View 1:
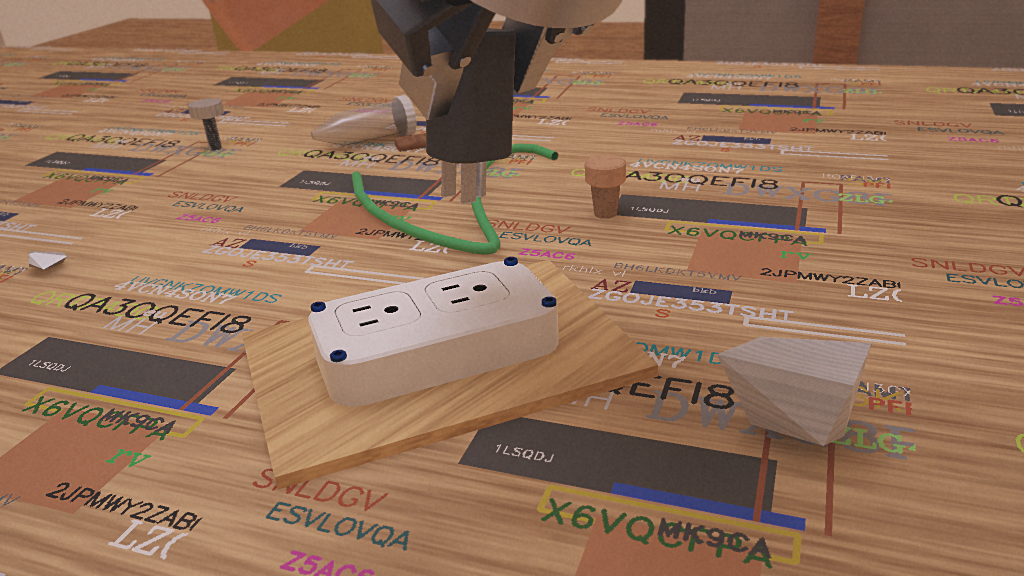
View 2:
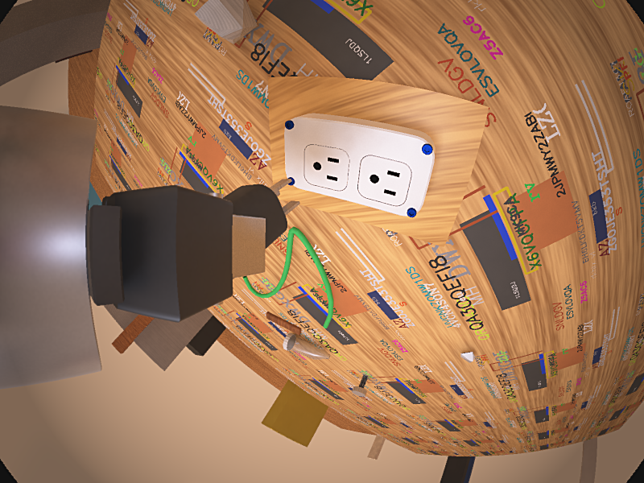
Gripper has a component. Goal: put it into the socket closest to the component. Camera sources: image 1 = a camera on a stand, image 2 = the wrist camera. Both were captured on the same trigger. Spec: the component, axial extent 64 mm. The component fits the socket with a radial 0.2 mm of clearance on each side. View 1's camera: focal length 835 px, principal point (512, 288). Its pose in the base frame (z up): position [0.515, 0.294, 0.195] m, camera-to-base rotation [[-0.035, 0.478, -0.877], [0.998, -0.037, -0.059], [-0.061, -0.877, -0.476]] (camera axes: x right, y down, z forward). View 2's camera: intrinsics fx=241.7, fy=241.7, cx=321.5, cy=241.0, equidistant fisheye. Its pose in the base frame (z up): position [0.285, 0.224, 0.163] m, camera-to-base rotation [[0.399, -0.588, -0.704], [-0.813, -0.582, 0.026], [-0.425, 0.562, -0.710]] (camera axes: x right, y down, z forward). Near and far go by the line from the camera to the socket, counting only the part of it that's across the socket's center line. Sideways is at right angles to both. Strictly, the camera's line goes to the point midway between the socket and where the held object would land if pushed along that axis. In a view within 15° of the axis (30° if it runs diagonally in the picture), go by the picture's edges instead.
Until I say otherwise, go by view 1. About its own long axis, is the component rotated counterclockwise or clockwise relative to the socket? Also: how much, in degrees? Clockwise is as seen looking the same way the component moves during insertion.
19.1° counterclockwise
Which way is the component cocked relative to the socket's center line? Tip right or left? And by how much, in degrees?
6.0° left
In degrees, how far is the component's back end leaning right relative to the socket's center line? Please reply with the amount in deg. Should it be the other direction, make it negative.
6.0
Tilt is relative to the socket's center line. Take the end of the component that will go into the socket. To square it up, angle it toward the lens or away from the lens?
Away from the lens
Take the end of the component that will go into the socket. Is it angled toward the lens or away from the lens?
Toward the lens
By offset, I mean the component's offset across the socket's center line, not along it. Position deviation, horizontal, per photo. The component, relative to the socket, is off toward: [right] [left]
Right
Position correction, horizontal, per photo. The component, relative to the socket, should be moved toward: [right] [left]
Left
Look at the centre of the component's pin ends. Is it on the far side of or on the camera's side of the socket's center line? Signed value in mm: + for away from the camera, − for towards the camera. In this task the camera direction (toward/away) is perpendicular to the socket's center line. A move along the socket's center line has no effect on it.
0.6
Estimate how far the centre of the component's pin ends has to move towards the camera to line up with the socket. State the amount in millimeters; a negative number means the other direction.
0.6
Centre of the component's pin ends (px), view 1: (468, 197)
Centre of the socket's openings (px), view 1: (466, 291)
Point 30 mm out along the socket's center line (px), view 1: (460, 226)
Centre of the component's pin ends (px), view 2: (284, 191)
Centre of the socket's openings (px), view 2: (325, 167)
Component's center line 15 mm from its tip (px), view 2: (265, 205)
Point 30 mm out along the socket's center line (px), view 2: (302, 185)
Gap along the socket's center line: 41.8 mm
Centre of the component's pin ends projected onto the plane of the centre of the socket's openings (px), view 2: (319, 165)
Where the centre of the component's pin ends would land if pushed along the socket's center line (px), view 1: (476, 289)
